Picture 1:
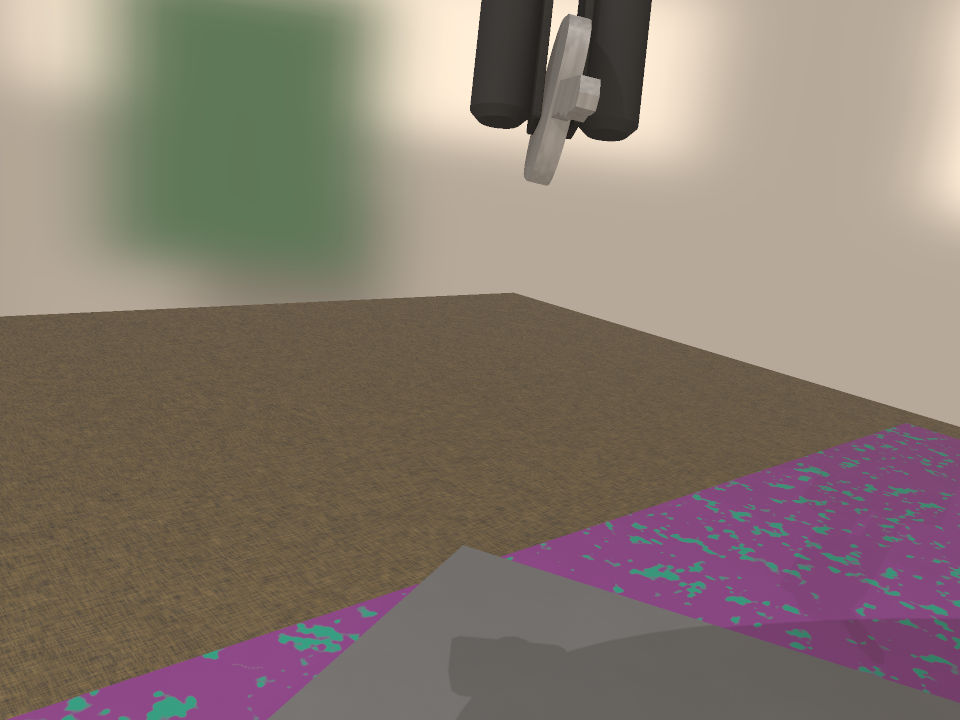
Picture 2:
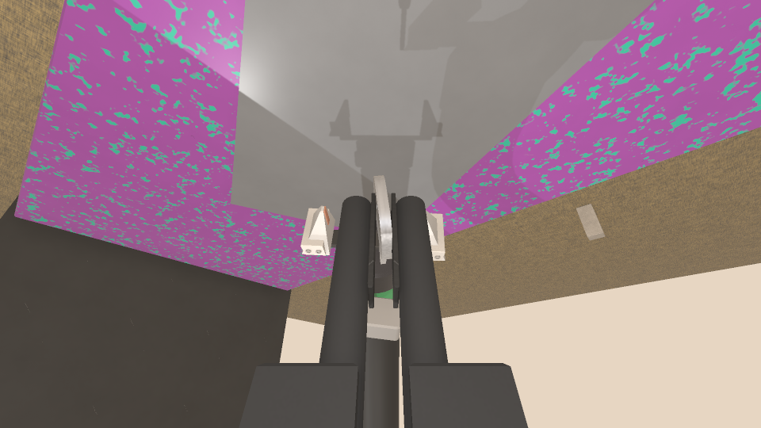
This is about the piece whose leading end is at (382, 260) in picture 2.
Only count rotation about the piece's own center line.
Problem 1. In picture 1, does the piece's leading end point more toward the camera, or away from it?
Toward
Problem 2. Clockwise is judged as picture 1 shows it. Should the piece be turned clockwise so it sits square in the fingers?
No
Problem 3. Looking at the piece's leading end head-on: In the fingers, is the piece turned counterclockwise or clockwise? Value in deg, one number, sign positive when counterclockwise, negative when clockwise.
-7
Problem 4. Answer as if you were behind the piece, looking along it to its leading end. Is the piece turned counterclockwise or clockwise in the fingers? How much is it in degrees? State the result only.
7 degrees counterclockwise
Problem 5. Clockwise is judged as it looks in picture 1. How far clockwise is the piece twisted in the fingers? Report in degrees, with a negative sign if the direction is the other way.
+7
